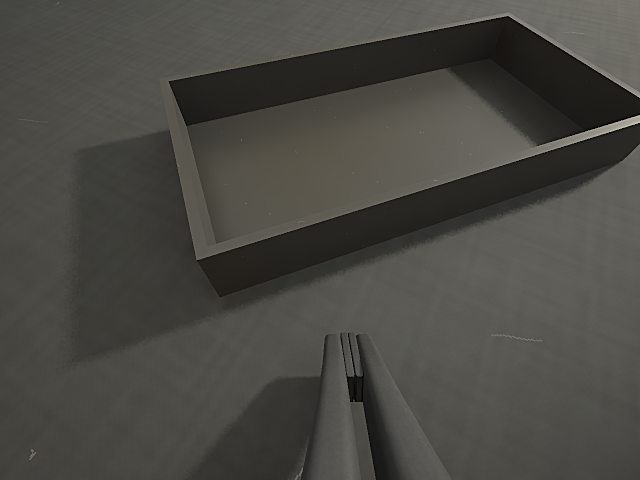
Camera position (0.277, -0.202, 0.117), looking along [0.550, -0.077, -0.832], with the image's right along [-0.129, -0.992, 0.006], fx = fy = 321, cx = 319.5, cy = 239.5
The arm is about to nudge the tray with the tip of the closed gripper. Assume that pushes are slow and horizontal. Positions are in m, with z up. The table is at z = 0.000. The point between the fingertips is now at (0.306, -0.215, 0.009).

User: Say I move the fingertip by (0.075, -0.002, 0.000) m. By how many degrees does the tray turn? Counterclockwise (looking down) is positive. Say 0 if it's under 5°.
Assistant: -16

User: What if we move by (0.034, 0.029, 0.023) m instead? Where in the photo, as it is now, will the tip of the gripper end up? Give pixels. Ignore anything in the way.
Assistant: (244, 230)

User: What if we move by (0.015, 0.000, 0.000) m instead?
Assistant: (340, 301)
